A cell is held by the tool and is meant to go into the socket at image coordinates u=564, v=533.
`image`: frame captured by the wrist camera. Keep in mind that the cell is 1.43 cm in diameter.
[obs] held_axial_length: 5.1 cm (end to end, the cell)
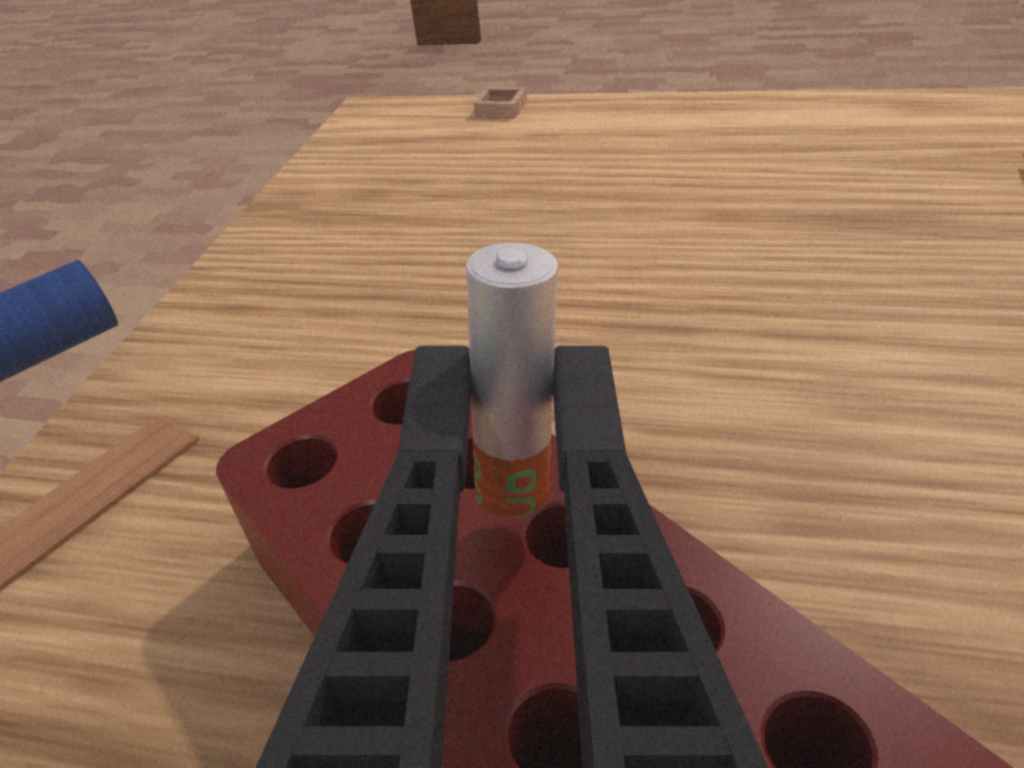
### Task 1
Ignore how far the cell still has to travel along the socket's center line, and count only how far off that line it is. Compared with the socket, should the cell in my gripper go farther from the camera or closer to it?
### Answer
It should go closer to the camera.
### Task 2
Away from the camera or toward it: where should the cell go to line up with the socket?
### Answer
Toward it
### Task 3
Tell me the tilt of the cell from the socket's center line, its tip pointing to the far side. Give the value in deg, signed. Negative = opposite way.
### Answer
-3
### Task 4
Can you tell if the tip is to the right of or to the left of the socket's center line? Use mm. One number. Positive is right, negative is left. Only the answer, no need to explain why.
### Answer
-9.4
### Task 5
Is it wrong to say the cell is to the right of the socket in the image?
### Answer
Yes
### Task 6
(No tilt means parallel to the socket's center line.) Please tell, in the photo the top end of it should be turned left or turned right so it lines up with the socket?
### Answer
left
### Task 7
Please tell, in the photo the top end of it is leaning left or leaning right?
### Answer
right
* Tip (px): (512, 491)
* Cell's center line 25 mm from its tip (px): (512, 389)
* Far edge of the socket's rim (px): (560, 503)
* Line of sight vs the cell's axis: 45°
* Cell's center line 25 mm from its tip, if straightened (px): (499, 394)
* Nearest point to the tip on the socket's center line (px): (562, 501)
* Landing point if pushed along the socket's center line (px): (516, 522)
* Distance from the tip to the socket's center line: 10.1 mm
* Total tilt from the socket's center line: 6°
